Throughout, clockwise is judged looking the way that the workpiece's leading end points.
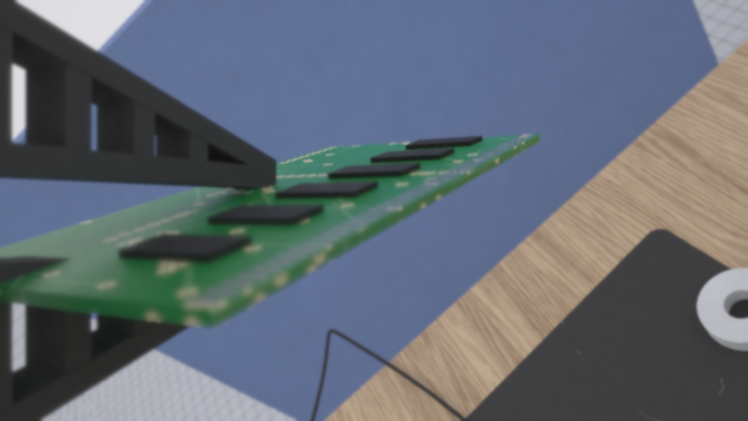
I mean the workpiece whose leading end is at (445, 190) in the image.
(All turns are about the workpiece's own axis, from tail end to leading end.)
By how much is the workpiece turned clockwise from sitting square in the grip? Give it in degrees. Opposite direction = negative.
15
